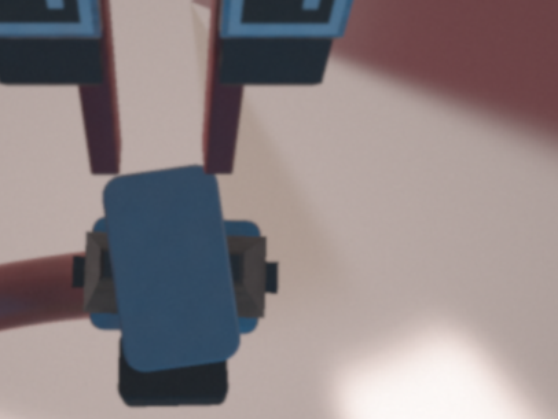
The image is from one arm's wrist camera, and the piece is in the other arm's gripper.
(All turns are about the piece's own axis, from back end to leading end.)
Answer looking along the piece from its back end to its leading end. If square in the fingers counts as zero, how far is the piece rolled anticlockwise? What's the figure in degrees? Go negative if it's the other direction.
-9.8
